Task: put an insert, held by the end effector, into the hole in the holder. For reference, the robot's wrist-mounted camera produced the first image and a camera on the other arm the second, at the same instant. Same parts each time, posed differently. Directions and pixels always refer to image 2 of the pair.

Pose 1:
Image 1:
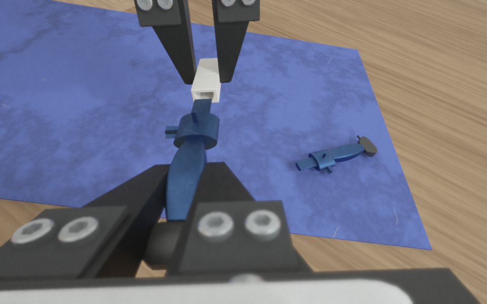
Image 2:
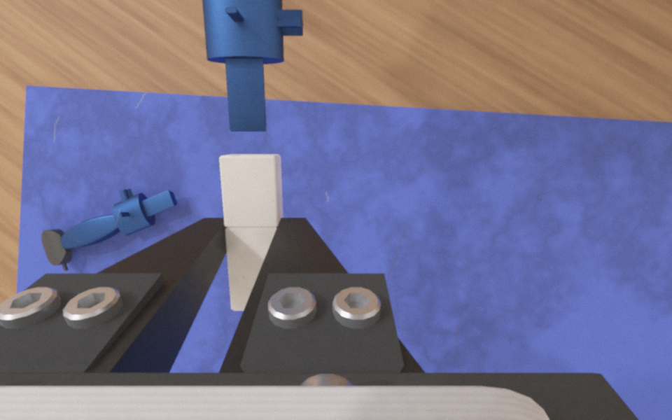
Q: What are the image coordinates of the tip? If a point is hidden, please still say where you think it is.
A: [249, 131]

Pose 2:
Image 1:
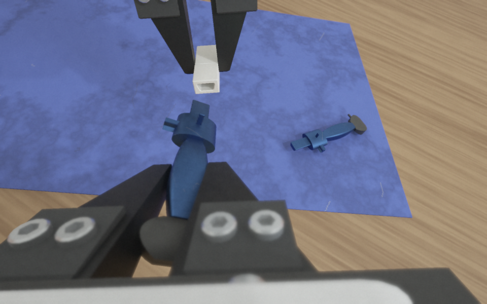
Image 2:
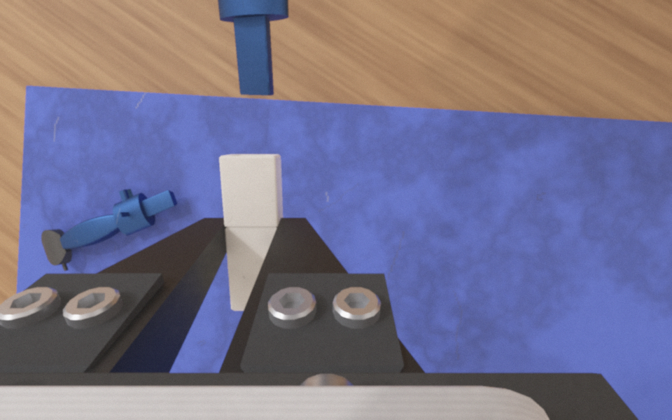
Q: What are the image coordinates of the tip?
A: [258, 95]

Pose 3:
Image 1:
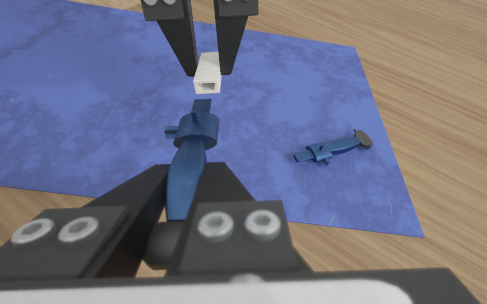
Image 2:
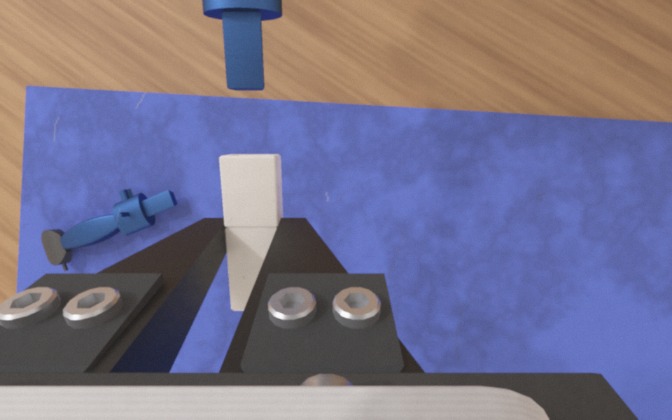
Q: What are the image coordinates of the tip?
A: [247, 89]

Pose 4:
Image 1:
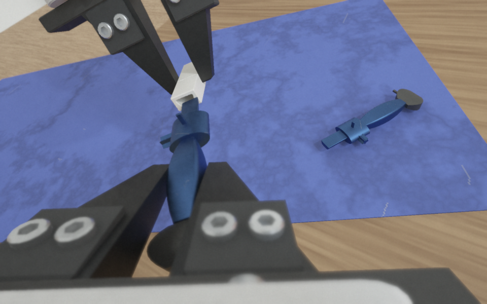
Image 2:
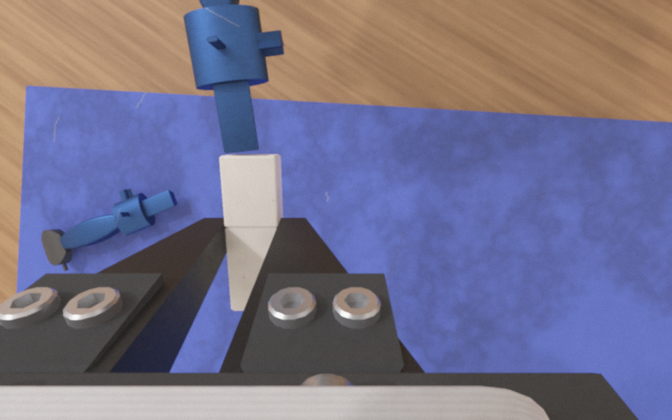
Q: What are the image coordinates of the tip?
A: [243, 151]

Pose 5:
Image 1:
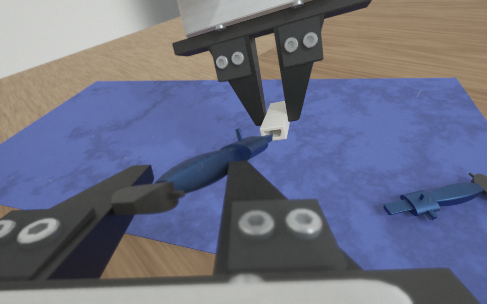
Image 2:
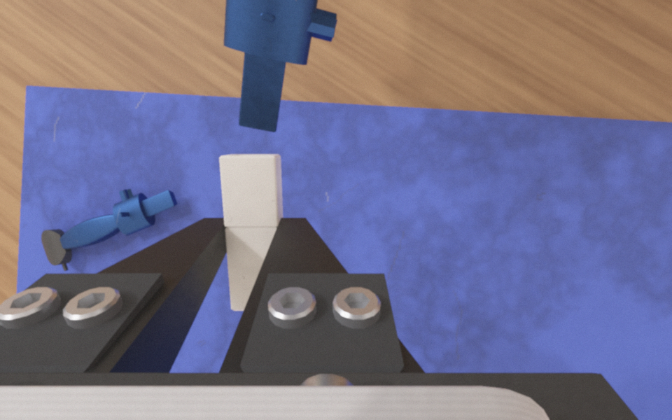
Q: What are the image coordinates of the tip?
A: [258, 127]
